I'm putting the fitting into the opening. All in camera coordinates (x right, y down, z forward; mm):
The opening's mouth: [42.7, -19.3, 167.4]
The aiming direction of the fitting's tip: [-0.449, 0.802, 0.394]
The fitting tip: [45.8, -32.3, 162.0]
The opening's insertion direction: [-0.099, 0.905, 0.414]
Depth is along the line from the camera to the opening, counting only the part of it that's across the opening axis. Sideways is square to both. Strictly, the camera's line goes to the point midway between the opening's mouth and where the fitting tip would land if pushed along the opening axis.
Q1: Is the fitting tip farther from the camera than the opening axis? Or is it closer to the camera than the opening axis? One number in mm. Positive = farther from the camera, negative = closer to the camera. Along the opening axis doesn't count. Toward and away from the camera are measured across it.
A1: 0.9

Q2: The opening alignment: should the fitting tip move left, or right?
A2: left

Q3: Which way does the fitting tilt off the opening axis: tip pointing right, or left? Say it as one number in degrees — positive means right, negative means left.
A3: -20
